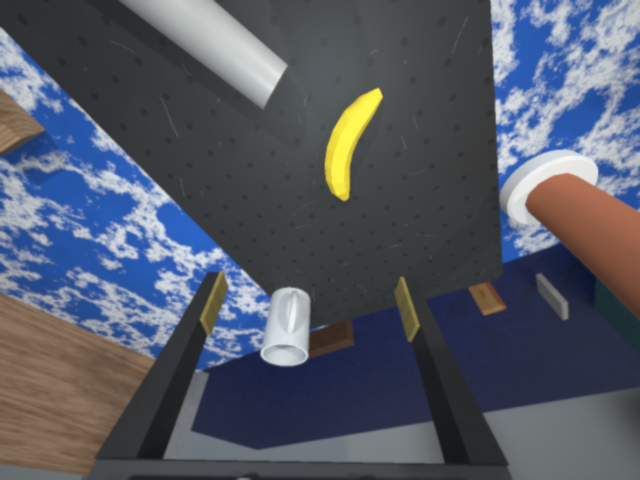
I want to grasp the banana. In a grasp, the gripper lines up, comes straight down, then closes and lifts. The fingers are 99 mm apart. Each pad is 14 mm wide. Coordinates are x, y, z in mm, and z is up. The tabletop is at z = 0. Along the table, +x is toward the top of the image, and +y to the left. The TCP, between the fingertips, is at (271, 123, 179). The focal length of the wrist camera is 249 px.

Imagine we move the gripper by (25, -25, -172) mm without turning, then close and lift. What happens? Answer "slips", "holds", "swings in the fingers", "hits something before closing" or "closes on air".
holds

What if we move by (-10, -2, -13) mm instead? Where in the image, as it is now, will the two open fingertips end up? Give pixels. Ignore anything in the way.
(239, 274) and (392, 279)

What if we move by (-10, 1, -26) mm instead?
(239, 260) and (383, 265)

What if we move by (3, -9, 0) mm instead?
(241, 276) and (413, 282)

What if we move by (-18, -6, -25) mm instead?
(252, 269) and (392, 274)

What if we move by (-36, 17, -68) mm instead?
(240, 247) and (352, 251)

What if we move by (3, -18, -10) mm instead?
(259, 263) and (423, 268)

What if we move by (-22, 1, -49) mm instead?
(250, 251) and (376, 255)

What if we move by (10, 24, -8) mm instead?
(184, 257) and (356, 263)
